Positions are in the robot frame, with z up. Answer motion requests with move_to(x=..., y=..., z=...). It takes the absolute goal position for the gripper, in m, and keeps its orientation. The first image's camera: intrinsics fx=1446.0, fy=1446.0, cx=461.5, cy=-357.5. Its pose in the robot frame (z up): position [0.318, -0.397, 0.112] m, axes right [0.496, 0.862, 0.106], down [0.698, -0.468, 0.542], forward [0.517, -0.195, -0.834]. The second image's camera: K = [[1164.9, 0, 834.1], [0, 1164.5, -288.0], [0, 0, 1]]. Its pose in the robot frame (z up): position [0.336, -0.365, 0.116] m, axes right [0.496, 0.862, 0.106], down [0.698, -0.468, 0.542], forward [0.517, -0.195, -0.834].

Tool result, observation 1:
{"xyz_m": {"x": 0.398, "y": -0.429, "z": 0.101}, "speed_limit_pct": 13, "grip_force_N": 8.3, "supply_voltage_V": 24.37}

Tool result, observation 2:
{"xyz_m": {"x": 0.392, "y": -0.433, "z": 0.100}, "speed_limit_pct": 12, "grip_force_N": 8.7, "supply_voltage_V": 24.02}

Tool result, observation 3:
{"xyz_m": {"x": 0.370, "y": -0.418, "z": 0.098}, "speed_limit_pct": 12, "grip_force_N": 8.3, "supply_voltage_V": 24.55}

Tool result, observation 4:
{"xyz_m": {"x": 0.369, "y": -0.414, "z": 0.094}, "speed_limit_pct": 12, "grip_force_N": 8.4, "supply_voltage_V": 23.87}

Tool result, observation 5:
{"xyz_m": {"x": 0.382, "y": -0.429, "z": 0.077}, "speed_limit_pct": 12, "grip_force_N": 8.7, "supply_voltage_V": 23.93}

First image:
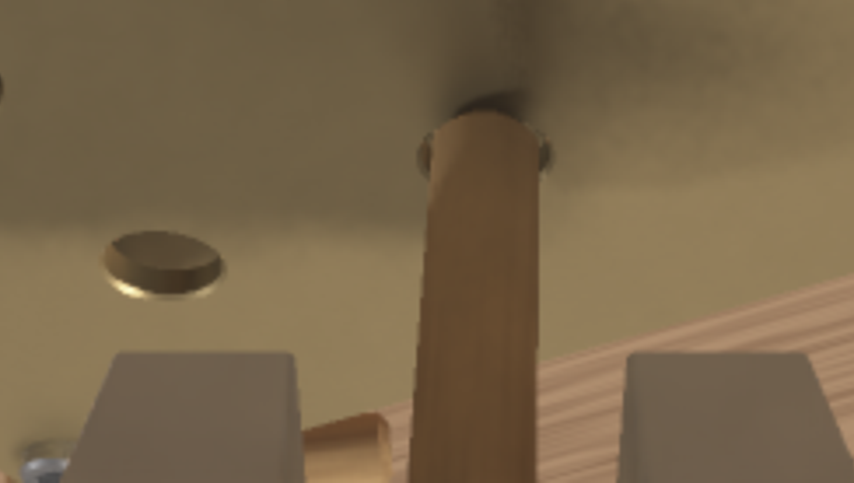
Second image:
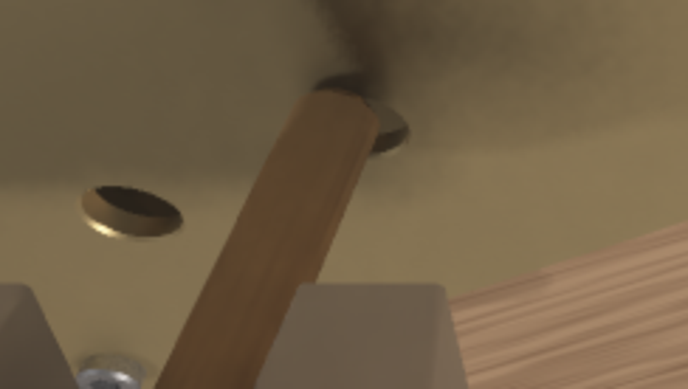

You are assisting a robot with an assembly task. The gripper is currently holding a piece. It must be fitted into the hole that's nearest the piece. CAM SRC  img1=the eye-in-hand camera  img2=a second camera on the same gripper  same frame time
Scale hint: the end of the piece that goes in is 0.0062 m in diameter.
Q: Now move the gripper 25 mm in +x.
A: move_to(x=0.407, y=-0.429, z=0.077)

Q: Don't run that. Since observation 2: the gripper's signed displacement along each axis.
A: {"x": -0.010, "y": 0.004, "z": -0.023}

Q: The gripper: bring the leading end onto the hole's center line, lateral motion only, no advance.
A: move_to(x=0.385, y=-0.430, z=0.077)
